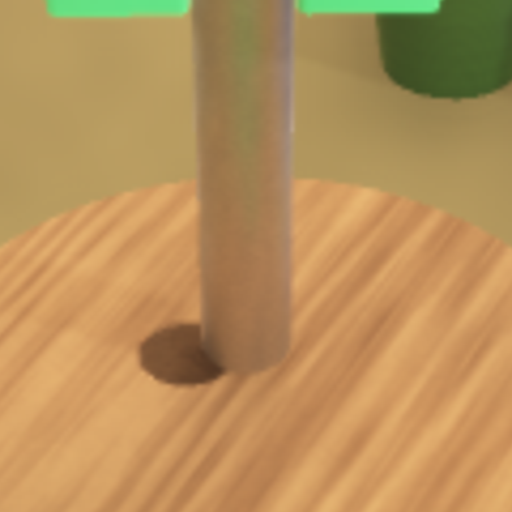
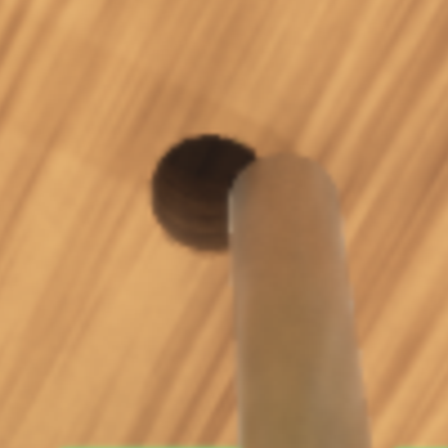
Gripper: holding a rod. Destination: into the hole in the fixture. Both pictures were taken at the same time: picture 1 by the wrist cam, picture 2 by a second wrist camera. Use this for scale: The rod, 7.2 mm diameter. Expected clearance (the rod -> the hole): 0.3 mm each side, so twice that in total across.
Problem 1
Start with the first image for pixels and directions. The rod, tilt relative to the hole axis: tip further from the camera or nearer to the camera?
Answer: further
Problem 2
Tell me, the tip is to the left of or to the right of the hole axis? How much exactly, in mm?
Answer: right, 5 mm
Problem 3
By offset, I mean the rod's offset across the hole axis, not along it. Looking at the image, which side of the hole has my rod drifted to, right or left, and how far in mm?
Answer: Right, 5 mm
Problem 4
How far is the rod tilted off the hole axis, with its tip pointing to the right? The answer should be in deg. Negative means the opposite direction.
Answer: 0
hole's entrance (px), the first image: [186, 351]
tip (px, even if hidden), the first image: [246, 346]
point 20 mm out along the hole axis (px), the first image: [178, 144]
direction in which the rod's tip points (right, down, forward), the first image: [0.03, 0.75, 0.67]
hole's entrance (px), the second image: [209, 194]
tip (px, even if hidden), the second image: [283, 198]
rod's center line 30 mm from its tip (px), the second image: [303, 425]
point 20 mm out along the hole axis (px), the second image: [210, 278]
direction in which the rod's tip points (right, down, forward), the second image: [0.00, -0.52, 0.86]
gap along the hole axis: 1 mm
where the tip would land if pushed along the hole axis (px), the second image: [283, 196]
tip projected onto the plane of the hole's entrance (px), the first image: [246, 351]
